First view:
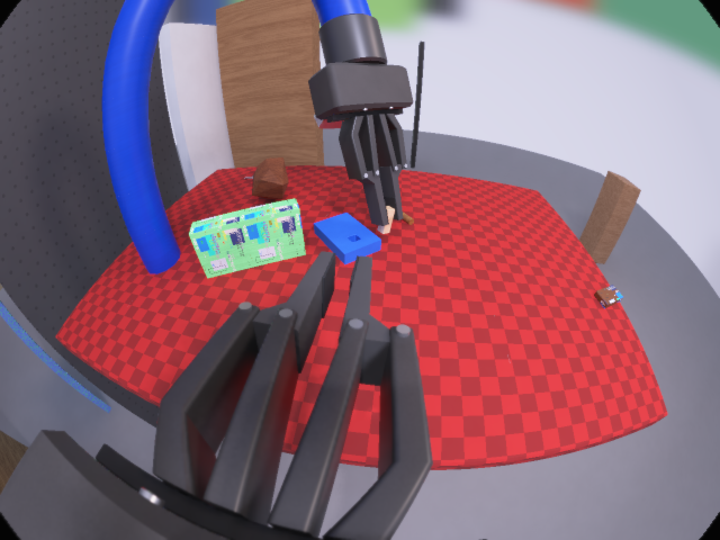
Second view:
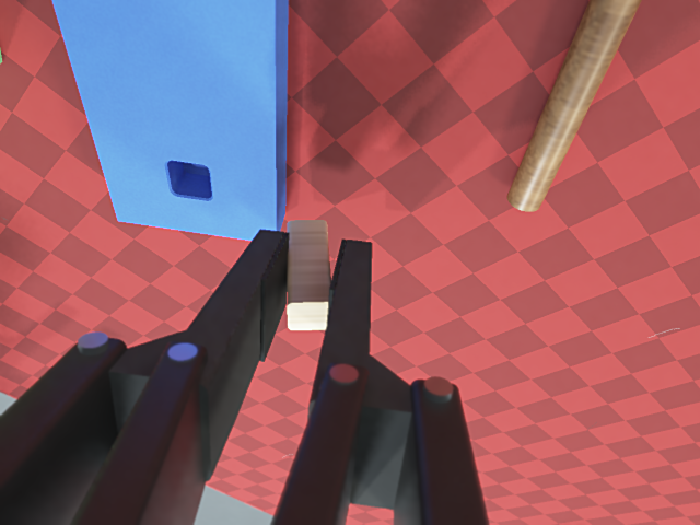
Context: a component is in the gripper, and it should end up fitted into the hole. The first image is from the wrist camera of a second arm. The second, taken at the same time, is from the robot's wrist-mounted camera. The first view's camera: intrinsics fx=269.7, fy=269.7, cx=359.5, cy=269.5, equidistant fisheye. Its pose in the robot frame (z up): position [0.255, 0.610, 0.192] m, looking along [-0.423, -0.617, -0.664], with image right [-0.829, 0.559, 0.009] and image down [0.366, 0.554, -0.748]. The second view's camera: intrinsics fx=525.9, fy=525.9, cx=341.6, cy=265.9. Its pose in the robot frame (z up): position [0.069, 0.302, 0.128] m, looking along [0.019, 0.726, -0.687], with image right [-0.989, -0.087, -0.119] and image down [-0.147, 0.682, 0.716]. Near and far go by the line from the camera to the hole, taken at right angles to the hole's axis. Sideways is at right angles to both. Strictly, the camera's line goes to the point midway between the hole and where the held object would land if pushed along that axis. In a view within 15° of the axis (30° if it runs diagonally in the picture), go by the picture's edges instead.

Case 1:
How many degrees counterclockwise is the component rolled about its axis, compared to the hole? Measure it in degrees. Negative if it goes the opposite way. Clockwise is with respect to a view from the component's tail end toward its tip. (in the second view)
2
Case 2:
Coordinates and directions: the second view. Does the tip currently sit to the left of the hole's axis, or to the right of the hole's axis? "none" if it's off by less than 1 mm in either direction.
Right
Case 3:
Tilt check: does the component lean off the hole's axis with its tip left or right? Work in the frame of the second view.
Left
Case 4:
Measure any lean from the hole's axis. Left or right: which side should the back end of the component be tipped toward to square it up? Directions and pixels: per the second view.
Left
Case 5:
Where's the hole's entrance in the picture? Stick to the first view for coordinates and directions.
(354, 238)
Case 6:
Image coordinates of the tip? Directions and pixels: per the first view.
(383, 231)
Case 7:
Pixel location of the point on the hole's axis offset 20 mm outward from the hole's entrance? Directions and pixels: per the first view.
(354, 223)
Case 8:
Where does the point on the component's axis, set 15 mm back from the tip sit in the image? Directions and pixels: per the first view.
(386, 219)
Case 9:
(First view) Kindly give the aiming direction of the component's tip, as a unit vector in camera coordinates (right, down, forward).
[-0.17, 0.80, 0.57]
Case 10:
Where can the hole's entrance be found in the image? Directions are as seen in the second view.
(189, 181)
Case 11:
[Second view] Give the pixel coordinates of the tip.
(307, 234)
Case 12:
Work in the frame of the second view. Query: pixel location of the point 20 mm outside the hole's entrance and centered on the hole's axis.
(164, 228)
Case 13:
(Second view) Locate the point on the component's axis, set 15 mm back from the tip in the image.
(308, 273)
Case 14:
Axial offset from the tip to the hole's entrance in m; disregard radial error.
0.0033 m
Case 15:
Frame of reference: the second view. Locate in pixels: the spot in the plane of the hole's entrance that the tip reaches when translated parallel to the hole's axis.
(309, 227)
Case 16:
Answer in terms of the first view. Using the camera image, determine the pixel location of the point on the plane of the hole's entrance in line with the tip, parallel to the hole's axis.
(383, 233)
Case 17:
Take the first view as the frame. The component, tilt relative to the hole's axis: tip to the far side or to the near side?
Near side
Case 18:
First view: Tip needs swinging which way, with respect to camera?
Away from the camera.
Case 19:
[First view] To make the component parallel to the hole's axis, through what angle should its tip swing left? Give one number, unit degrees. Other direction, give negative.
-9
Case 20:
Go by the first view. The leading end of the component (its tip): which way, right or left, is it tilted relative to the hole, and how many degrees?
Left, 9°
